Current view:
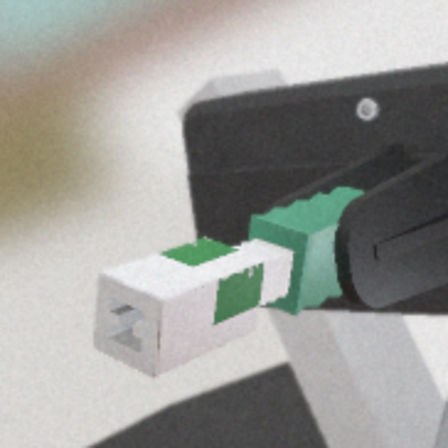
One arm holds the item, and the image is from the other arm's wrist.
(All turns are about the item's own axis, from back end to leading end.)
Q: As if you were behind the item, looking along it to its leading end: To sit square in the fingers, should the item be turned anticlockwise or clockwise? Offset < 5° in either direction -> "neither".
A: Clockwise

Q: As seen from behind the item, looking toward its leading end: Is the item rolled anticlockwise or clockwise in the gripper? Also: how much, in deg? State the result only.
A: 17° anticlockwise

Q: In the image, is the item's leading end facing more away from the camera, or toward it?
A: Toward
